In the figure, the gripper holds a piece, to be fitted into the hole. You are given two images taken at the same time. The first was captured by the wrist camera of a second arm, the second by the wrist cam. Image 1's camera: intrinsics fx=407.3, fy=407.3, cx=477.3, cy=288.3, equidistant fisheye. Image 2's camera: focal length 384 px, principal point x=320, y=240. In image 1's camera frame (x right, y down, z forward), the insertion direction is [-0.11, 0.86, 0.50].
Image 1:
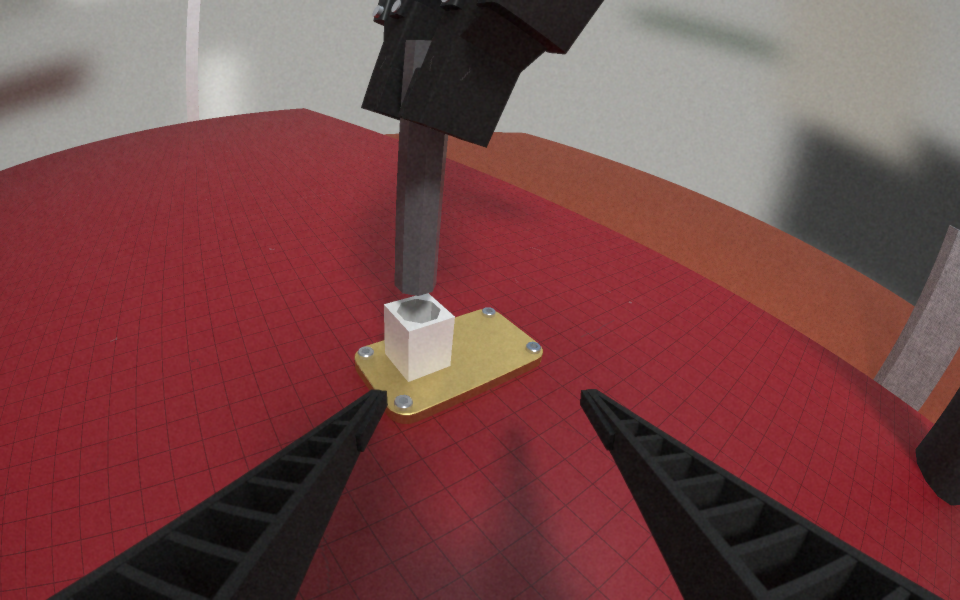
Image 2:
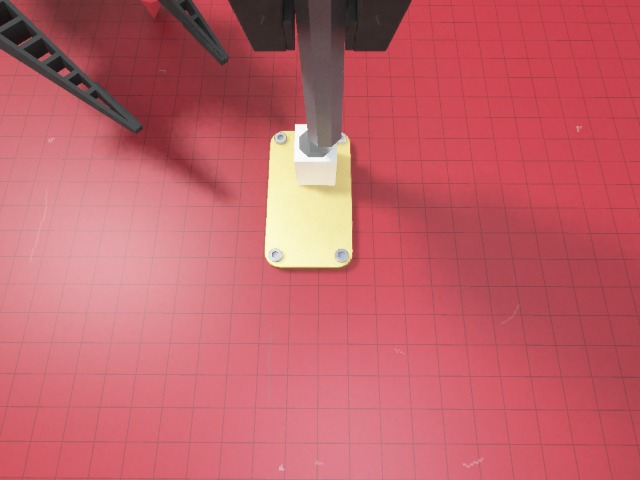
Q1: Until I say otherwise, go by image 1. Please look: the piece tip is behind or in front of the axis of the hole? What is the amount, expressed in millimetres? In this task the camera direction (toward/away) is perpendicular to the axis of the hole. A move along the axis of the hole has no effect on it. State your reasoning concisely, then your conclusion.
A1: Image 1: leading end at x=415, y=284, hole at x=418, y=310
Image 2: leading end at x=324, y=132, hole at x=315, y=142
Let g be the gap along the axis, d the offset away from image 1's camera, and s the offset to the right in image 1
s ≈ -1.6 mm
In image 1 it looks 9.4 mm out along the axis: 0.83 g + 0.55 d = 9.4
In image 2 it looks 4.0 mm across the axis (right is positive): 0.84 d - 0.54 s = 4.0
Solving: g = 8.9 mm, d = 3.7 mm
Answer: 3.7 mm behind
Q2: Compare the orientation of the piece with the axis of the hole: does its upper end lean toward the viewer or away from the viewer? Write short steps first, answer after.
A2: If it were straight, the piece would be seen about 60° from end-on
It's seen about 58° from end-on
Its upper end leans 60 - 58 = 2° toward the viewer, so its leading end points away from the viewer
Answer: Toward
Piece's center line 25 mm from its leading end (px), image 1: x=418, y=220
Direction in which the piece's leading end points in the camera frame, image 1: [-0.11, 0.84, 0.53]
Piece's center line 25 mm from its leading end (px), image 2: x=323, y=92
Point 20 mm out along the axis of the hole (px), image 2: x=315, y=115
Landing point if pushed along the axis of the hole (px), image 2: x=324, y=144
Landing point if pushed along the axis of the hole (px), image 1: x=414, y=304
